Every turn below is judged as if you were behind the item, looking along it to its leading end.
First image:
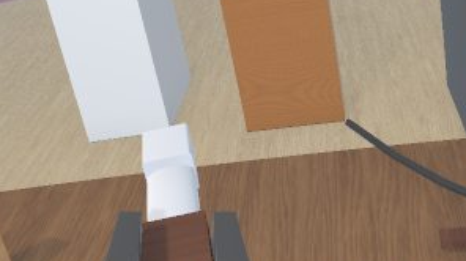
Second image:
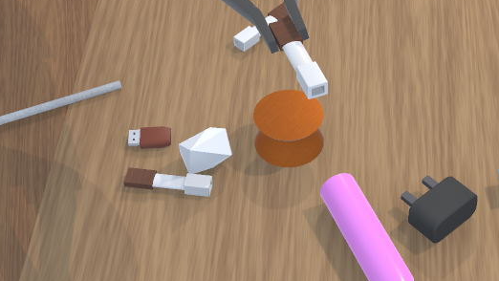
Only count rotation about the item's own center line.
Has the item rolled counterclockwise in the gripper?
Yes

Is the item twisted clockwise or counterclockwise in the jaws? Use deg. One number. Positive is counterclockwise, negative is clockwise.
+13
